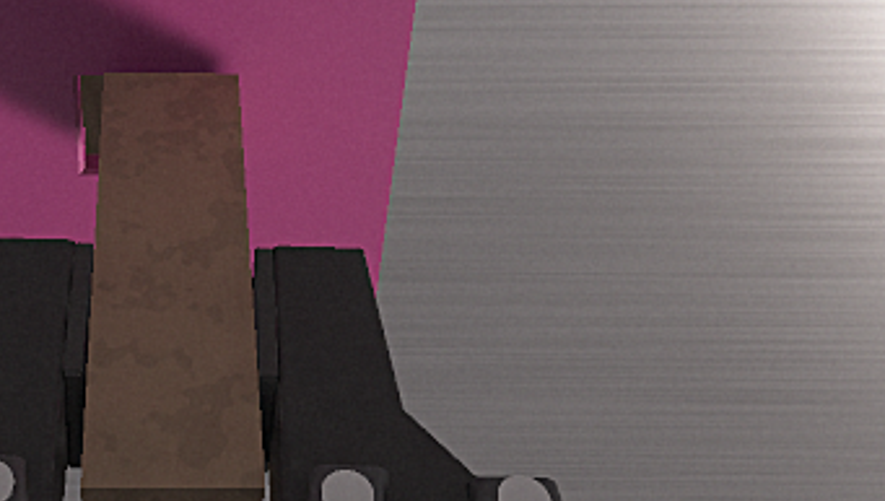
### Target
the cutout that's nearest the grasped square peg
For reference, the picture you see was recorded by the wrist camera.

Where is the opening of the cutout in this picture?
(145, 127)

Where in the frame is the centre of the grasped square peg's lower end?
(170, 121)

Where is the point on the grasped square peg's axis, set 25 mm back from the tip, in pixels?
(170, 279)

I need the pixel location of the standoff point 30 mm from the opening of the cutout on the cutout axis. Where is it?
(134, 319)

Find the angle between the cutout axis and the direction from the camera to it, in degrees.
45

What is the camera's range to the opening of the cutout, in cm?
16.8 cm

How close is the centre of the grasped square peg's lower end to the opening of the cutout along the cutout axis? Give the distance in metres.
0.0018 m

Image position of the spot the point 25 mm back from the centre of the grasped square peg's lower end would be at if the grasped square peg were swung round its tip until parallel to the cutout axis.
(164, 279)

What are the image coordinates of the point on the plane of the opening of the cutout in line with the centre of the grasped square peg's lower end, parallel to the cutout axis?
(170, 111)

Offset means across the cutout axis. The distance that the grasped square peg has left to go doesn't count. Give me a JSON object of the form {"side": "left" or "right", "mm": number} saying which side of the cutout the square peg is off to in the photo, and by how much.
{"side": "right", "mm": 3.1}

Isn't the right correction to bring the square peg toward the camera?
No

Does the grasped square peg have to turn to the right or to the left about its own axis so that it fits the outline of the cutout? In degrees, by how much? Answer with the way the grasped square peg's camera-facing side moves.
2° left

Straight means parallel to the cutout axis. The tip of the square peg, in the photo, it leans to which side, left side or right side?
left
